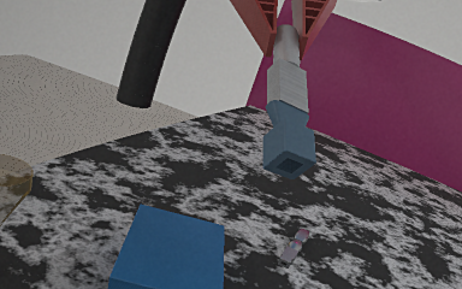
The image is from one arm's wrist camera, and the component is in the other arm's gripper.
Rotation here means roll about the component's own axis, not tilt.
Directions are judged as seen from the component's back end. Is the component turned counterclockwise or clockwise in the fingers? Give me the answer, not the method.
Counterclockwise
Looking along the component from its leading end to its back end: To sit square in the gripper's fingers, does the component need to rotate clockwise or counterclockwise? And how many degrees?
27° counterclockwise
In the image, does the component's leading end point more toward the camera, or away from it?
Toward
